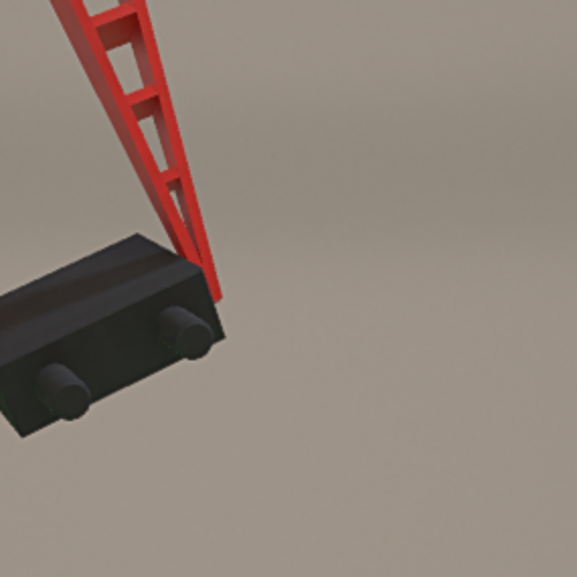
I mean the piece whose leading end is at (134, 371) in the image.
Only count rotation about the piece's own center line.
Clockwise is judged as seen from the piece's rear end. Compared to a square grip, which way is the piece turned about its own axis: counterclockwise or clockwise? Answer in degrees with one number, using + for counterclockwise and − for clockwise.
-1
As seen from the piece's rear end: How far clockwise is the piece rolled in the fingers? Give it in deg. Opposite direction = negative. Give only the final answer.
1
